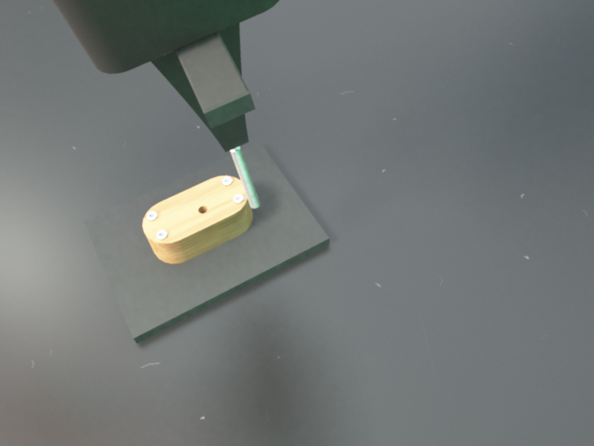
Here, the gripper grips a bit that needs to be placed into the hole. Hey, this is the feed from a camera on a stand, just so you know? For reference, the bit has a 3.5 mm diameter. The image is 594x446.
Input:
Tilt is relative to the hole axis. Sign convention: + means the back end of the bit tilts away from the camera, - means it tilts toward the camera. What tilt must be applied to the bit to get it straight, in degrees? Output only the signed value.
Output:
-19

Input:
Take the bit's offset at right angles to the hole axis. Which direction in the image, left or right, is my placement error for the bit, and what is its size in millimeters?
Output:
Right, 19.3 mm

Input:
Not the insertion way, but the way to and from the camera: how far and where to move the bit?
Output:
20.5 mm farther from the camera

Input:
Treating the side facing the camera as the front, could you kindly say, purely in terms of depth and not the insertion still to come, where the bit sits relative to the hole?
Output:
In front of it

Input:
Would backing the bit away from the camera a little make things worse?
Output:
No

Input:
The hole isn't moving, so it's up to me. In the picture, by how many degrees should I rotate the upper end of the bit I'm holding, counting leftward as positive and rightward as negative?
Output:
-6°

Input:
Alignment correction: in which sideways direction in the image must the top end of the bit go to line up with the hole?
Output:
Right
